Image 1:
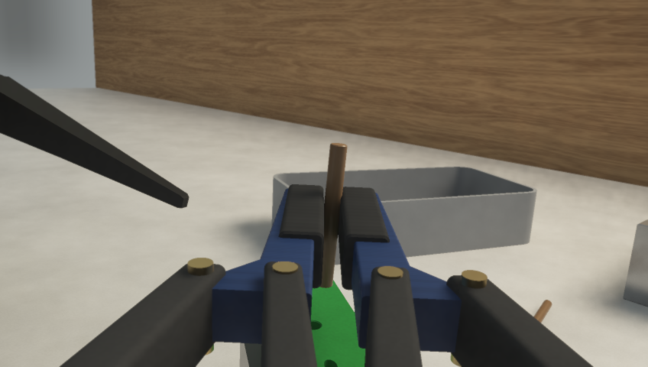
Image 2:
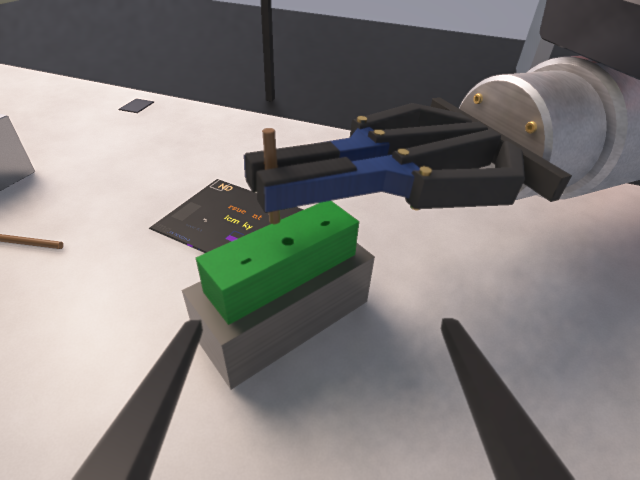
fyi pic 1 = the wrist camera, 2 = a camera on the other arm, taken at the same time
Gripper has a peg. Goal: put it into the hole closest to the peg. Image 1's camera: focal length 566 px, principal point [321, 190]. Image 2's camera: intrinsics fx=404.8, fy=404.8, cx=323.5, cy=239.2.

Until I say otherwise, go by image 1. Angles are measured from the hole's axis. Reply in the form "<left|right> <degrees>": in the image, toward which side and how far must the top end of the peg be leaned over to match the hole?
left 3

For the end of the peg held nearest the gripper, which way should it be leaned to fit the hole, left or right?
left

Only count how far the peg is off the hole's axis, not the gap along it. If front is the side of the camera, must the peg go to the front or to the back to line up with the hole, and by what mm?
To the front, 4.6 mm.

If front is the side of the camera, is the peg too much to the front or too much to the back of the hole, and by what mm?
Too much to the back, 4.6 mm.

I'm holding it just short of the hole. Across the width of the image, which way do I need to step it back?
To the left.

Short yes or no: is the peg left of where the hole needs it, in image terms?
No
